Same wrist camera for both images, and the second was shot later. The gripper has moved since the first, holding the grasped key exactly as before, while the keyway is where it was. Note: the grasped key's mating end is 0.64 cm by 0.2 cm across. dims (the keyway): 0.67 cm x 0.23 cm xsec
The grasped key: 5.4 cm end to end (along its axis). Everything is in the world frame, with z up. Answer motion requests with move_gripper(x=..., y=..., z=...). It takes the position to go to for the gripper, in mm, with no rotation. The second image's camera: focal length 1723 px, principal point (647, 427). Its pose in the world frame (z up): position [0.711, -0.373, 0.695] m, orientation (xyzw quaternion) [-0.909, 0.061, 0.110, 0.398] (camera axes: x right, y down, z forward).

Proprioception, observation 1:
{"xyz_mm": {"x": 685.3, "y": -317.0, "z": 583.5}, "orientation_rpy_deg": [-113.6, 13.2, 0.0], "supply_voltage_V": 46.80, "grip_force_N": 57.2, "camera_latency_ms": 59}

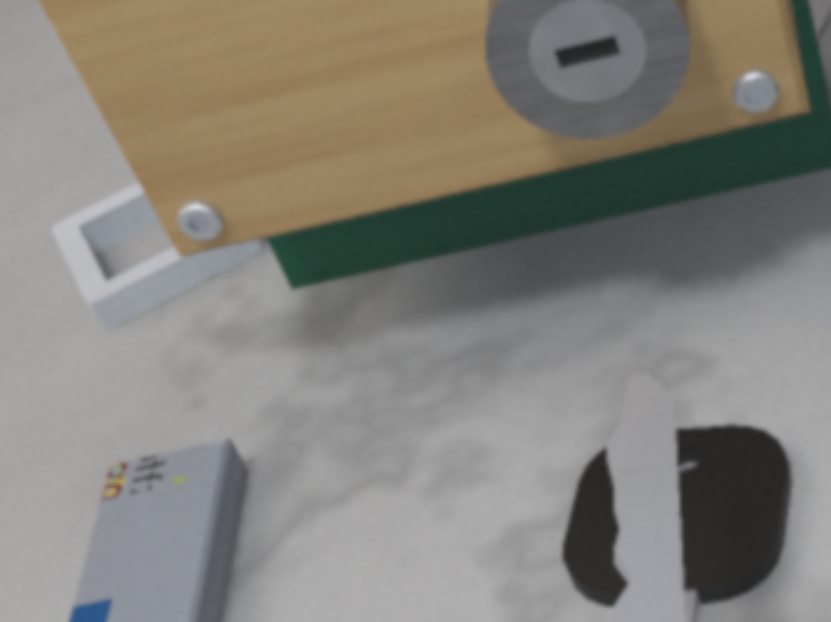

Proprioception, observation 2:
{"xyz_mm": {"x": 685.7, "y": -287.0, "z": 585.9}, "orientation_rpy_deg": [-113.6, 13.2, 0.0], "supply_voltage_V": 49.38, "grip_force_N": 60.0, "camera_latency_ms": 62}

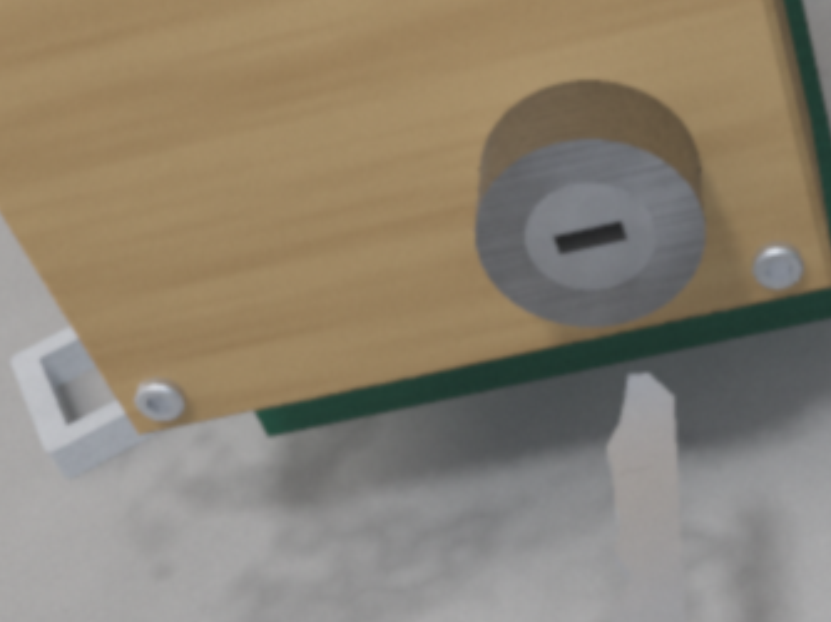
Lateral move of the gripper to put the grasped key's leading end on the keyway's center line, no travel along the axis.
move_gripper(x=684.1, y=-287.0, z=597.3)
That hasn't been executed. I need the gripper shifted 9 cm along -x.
move_gripper(x=595.7, y=-287.0, z=585.9)
